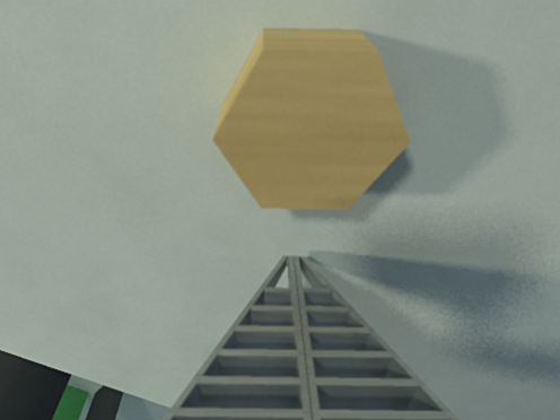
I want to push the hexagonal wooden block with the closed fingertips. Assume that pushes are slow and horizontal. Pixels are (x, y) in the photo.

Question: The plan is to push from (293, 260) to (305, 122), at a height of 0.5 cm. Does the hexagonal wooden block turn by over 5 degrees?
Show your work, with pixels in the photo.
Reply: In the photo, it goes mostly up.
The center of mass is at (307, 123). Projected to the push's height, it's at (305, 116).
The push's line passes through the center of mass.
Pushing up, through the center of mass, slides it with almost no turn.
Answer: No
